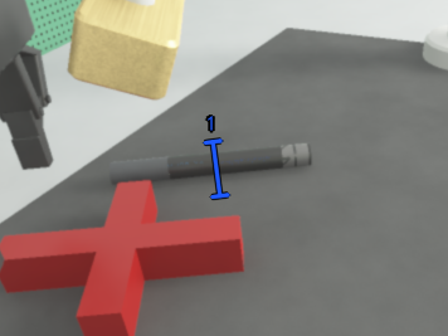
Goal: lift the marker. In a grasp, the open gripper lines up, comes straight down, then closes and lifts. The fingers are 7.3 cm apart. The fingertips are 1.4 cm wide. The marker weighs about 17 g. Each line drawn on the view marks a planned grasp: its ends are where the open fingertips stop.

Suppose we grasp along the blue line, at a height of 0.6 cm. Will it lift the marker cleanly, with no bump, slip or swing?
Yes.
